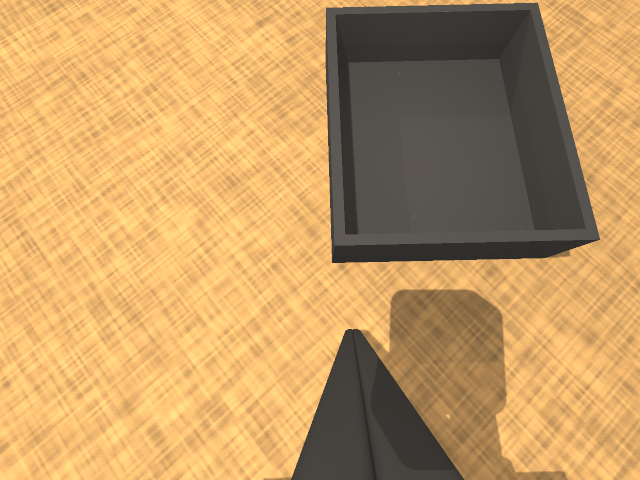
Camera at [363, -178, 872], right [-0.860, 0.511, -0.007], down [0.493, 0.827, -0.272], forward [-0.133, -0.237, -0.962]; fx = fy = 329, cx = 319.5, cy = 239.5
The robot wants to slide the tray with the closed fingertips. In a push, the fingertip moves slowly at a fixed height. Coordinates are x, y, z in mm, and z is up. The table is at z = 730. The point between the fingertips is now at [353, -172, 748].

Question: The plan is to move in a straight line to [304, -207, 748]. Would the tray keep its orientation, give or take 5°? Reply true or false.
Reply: true
